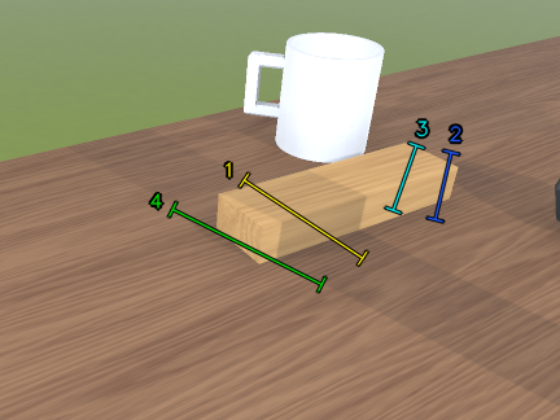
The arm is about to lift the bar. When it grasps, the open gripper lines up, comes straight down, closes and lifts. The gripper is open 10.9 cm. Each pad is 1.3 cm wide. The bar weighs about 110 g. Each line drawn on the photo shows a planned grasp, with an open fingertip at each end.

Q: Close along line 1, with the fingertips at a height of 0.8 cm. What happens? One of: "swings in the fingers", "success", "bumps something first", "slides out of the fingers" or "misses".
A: success
